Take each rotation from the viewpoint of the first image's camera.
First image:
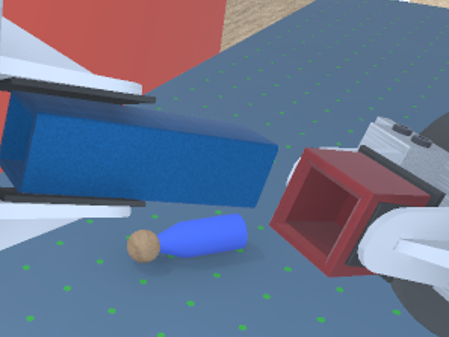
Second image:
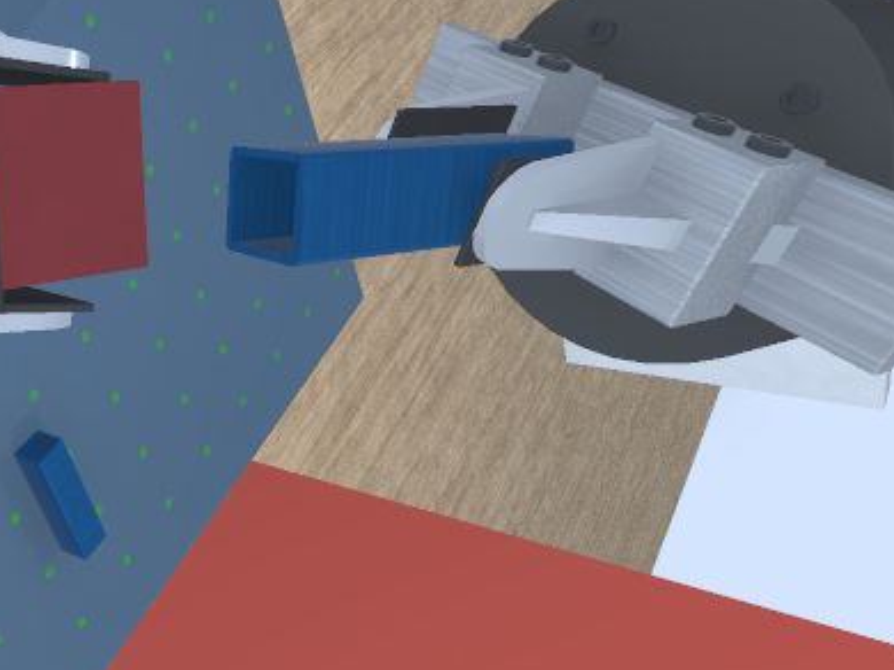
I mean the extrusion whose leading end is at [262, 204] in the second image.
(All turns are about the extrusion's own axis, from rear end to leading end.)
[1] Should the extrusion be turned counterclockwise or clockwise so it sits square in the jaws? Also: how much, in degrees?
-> 19° counterclockwise
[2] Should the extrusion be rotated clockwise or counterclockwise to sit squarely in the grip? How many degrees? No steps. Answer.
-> 19° counterclockwise
